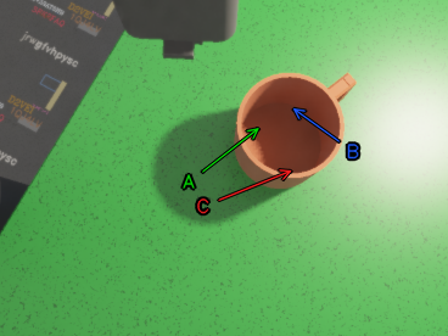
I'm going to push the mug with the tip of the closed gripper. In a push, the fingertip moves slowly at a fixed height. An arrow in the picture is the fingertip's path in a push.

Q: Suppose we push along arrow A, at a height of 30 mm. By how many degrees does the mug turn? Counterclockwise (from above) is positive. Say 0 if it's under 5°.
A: -19
